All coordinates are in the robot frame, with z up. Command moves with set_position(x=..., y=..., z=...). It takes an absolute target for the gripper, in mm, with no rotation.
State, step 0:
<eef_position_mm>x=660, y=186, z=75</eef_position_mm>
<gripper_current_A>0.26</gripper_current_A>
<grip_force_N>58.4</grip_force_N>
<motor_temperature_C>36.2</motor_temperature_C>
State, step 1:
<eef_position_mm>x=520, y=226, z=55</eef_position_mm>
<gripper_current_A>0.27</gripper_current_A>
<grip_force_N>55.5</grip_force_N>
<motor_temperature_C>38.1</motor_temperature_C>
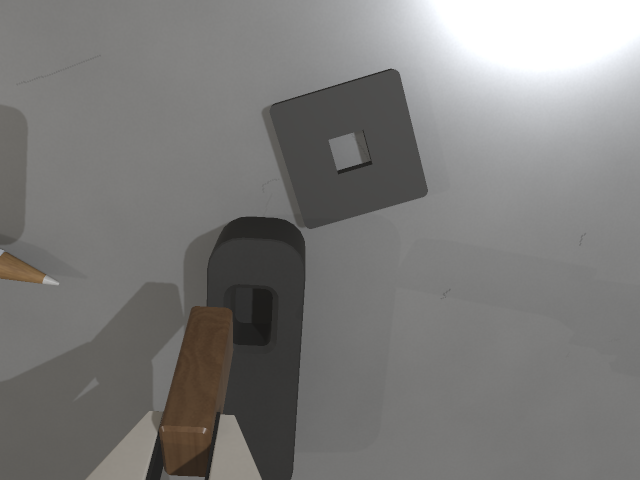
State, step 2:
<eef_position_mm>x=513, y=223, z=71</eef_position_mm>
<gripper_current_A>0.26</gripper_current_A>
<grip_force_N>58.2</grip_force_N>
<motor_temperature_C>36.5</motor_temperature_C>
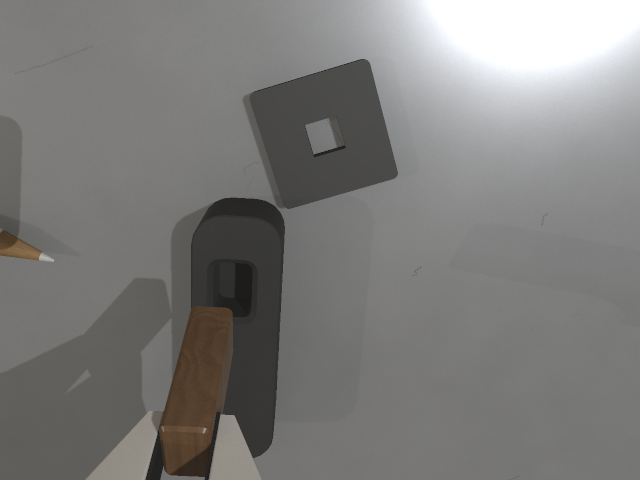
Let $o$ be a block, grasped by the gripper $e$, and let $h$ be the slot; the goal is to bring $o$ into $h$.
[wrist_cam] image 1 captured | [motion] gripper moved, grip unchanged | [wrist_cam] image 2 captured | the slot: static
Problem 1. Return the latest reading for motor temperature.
36.5 C
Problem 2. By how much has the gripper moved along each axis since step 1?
x=-7, y=-3, z=16
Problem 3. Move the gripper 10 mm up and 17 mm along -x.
set_position(x=496, y=223, z=81)
